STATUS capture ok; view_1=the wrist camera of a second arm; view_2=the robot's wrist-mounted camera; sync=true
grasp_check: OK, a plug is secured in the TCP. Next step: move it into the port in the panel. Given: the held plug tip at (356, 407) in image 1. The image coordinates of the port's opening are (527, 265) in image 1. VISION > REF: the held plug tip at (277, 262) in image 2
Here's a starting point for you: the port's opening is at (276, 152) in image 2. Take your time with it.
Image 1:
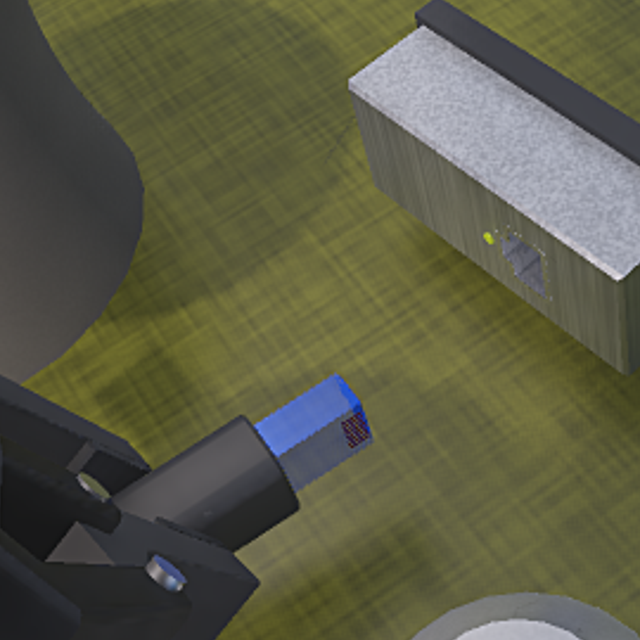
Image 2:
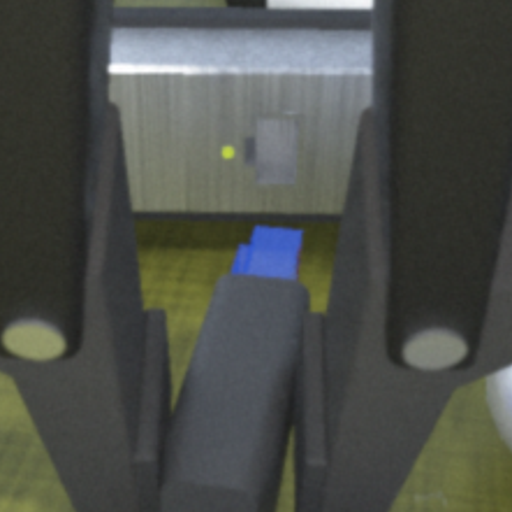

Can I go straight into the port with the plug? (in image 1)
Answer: Not yet. Tilt the plug's back end 8° toward the bottom of the picture and 4° to the near side, pivoting on its leading end. Shift the plug 0.9 mm toward the bottom of the picture. Then slide it straight in.
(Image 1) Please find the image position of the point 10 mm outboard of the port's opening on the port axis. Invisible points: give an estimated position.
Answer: (482, 304)
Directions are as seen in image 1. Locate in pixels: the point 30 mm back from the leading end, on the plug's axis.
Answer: (188, 515)
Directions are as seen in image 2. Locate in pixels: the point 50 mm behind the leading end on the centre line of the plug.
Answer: (212, 509)
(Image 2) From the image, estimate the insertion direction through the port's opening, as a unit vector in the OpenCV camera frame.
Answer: [0.03, -0.67, 0.74]
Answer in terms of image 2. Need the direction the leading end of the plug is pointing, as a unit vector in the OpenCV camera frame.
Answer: [0.19, -0.65, 0.73]
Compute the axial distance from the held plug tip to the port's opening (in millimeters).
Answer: 36.0 mm
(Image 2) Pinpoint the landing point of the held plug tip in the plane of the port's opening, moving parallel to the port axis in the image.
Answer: (273, 149)
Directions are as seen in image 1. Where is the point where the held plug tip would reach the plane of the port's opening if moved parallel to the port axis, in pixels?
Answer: (524, 260)
